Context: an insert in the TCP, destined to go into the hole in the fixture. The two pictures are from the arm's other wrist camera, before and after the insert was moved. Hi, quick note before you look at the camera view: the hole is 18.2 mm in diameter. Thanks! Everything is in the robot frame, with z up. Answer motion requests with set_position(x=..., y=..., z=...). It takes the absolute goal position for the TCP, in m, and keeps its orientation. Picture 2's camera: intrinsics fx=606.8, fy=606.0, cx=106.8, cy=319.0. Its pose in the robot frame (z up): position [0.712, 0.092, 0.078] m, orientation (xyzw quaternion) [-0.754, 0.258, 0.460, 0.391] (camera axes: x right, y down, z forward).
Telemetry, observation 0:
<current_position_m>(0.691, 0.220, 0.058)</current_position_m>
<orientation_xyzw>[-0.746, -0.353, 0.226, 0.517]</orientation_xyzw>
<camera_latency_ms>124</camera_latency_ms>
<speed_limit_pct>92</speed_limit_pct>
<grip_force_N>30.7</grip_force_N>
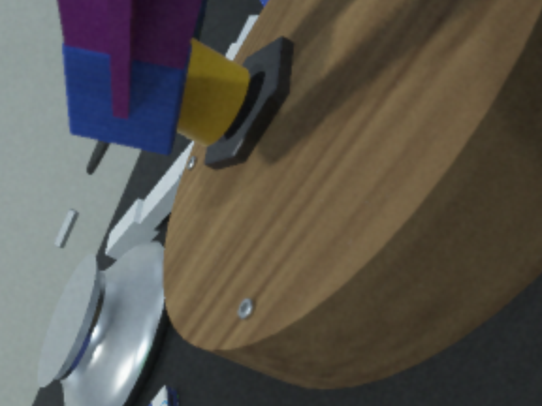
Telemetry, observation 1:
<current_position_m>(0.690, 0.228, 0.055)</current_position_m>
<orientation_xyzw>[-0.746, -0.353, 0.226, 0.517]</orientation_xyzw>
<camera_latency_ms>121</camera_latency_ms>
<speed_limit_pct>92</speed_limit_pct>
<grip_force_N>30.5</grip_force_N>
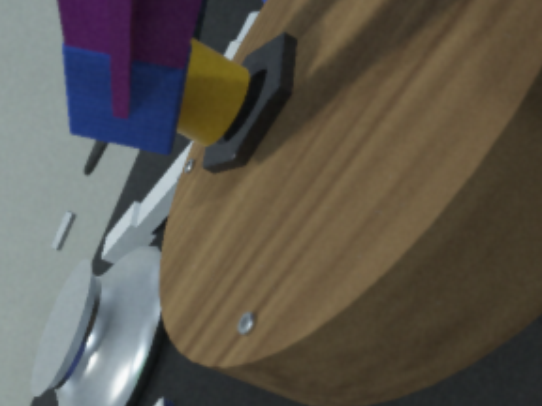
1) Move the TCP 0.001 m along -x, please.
set_position(x=0.689, y=0.228, z=0.055)

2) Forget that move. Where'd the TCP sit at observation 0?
(0.691, 0.220, 0.058)

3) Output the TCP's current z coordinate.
0.055

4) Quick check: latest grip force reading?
30.5 N
